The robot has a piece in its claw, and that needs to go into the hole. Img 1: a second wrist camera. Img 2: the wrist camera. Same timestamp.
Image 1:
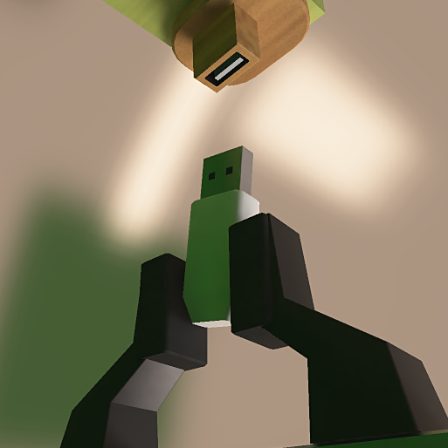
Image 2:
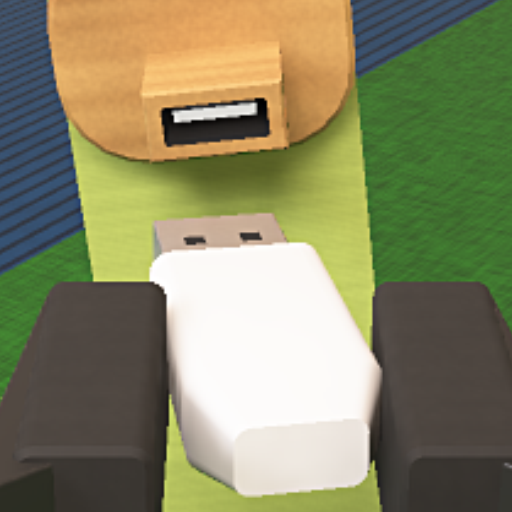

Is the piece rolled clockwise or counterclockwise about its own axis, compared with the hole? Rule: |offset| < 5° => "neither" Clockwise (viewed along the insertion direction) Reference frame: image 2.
Clockwise

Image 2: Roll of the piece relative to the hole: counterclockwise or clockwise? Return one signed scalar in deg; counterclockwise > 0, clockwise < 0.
-6

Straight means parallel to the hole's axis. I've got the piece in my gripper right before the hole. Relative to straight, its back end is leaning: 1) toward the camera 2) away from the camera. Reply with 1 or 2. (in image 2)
1

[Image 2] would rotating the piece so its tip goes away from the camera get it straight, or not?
no

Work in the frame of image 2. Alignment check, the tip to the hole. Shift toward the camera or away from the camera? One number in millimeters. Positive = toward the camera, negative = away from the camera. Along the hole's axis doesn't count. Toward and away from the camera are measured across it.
1.2

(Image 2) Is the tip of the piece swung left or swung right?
It's swung left.

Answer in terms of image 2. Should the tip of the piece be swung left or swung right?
It should be swung right.
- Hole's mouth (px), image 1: (226, 69)
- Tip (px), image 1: (228, 155)
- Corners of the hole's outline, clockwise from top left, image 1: (203, 78), (236, 51), (249, 60), (216, 86)
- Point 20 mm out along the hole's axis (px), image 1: (230, 130)
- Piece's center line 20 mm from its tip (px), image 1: (222, 233)
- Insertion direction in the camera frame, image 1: [-0.03, -0.90, 0.42]
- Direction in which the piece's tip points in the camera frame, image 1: [0.07, -0.95, 0.29]
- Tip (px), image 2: (213, 236)
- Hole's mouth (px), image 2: (215, 122)
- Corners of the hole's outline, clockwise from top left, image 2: (159, 108), (266, 97), (270, 136), (165, 147)
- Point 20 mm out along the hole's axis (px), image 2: (212, 192)
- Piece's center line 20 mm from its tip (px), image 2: (250, 328)
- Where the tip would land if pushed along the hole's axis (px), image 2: (217, 131)
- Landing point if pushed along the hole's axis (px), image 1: (223, 67)
